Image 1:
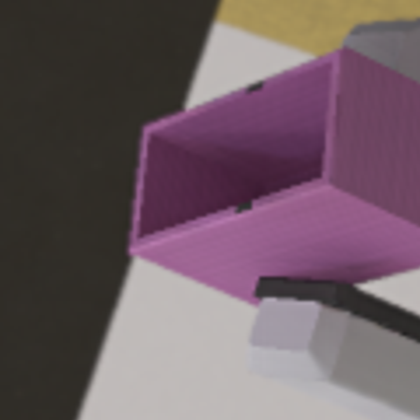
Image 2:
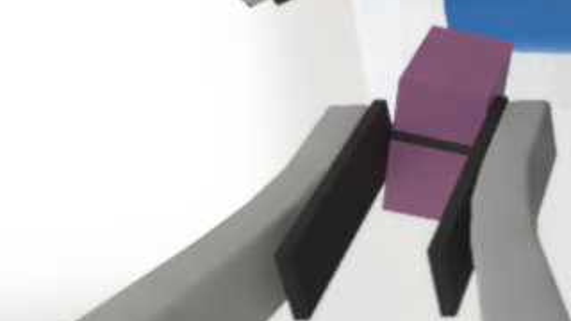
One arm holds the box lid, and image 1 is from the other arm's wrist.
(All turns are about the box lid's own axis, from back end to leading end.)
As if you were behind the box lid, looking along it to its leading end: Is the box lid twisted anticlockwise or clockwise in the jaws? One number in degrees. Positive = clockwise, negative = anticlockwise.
17
